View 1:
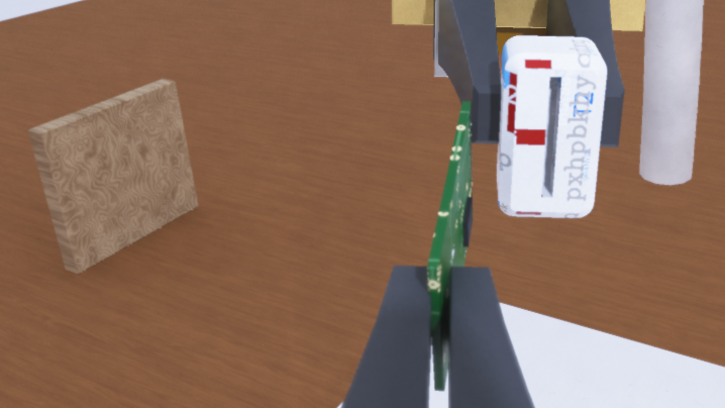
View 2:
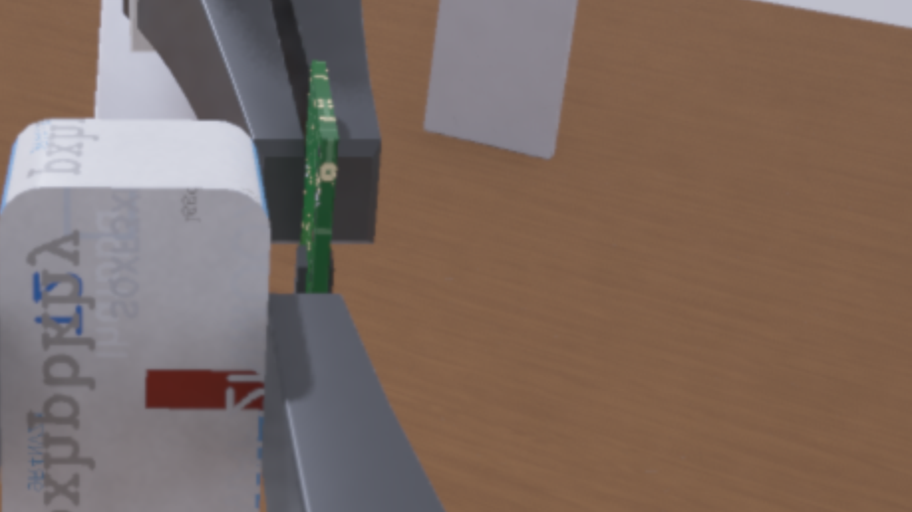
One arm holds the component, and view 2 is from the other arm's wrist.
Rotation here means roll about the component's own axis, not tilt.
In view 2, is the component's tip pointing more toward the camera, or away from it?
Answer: toward

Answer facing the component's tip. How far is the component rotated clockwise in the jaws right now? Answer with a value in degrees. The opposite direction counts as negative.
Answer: 3

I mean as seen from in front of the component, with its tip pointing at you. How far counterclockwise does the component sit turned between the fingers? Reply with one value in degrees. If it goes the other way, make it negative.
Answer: -3

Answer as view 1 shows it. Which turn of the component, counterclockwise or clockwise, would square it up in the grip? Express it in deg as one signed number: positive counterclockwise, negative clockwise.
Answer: -3
